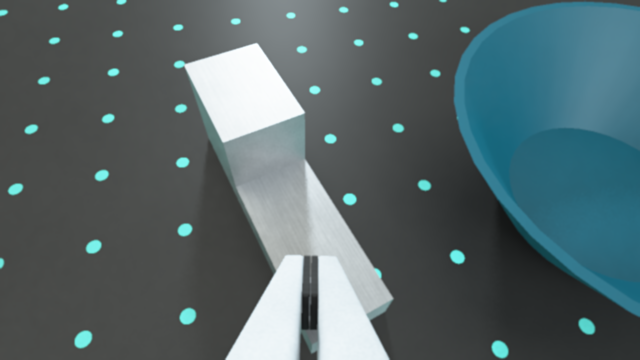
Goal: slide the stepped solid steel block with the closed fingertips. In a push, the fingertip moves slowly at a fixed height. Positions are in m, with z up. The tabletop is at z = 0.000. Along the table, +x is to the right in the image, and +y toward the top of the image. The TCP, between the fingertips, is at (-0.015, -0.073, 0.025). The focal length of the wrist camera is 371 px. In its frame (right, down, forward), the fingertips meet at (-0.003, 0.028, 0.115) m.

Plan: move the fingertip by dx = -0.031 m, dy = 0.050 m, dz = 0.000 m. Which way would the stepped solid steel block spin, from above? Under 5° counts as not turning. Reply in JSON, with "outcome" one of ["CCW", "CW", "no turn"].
{"outcome": "CW"}

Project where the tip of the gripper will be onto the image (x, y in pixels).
(232, 143)

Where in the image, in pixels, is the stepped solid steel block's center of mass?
(268, 167)
